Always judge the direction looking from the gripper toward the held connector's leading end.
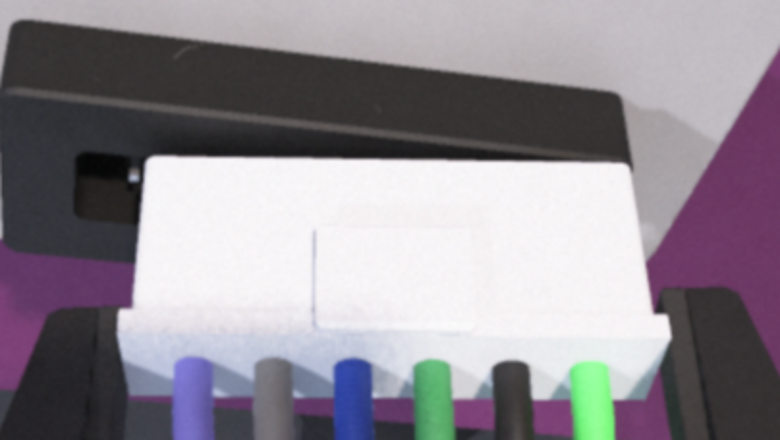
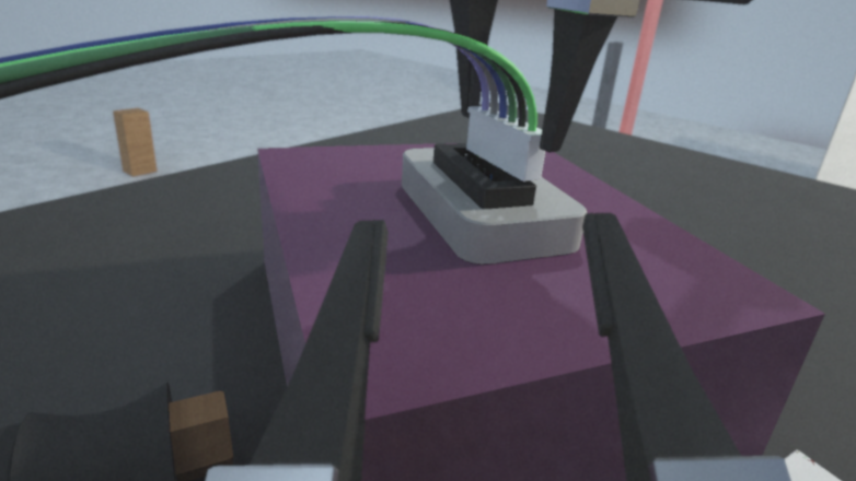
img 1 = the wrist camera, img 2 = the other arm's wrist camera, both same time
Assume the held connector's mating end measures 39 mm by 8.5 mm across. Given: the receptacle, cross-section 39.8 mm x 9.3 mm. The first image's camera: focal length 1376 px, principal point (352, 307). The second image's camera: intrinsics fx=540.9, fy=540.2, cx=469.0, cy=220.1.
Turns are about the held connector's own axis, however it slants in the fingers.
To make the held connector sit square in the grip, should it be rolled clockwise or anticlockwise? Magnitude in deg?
Anticlockwise, 4°
